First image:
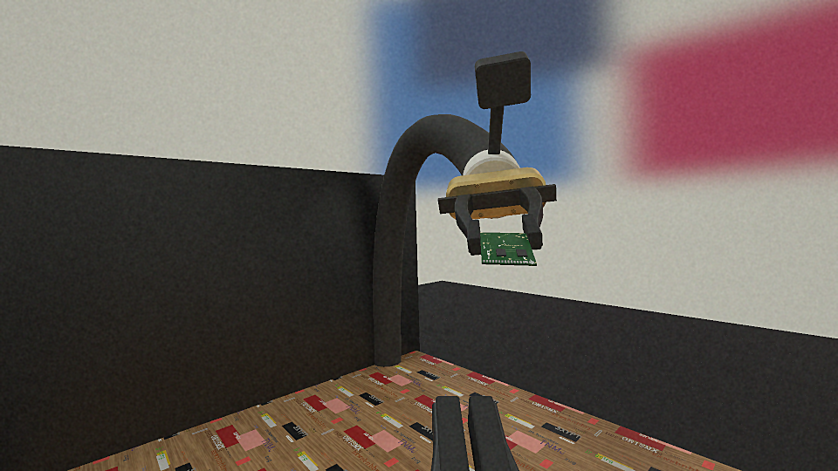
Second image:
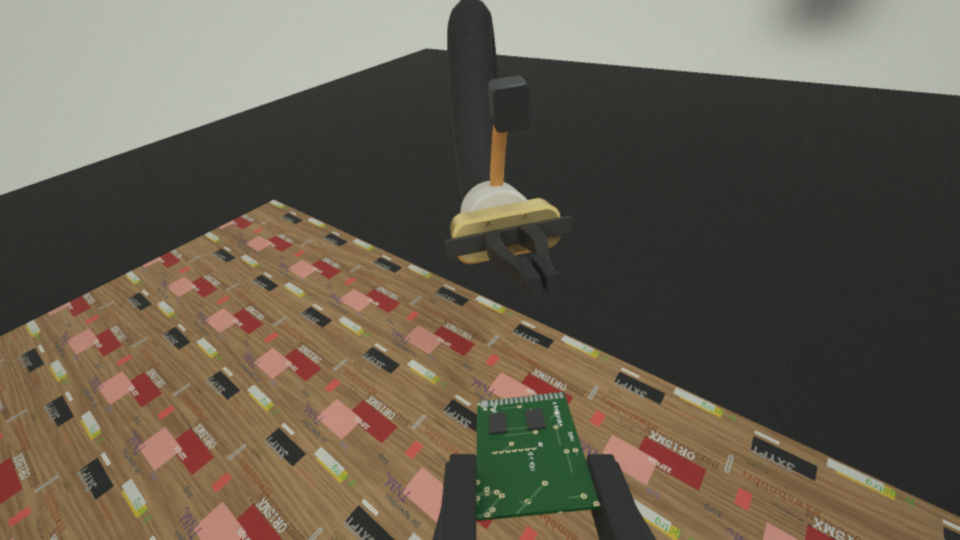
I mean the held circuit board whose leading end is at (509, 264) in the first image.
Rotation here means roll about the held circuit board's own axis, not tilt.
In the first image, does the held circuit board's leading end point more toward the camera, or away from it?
toward

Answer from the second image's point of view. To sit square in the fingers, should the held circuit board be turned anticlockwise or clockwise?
clockwise

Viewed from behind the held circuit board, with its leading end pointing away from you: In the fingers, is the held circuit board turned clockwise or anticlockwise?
anticlockwise
